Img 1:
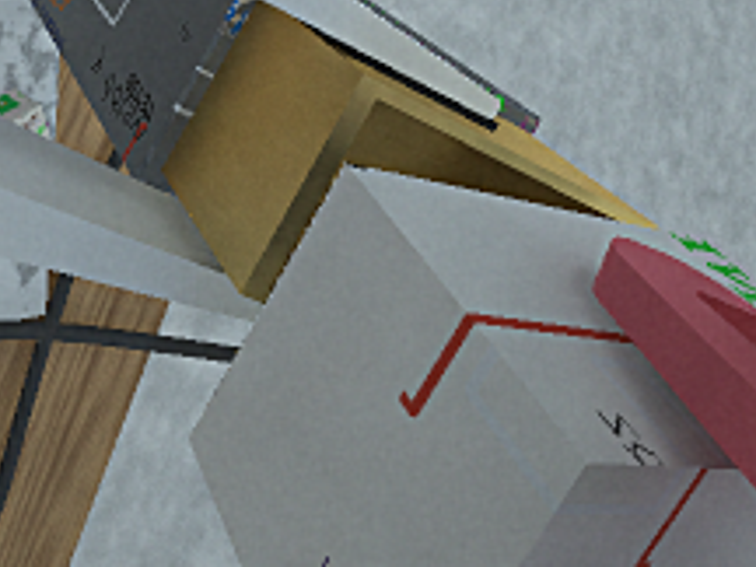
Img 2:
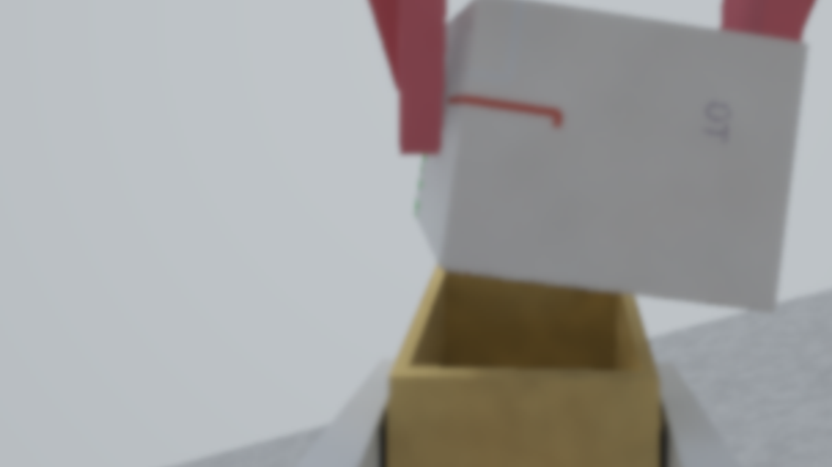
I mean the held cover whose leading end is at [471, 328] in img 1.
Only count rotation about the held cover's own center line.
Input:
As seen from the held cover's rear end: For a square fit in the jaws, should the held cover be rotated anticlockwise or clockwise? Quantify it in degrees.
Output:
0°
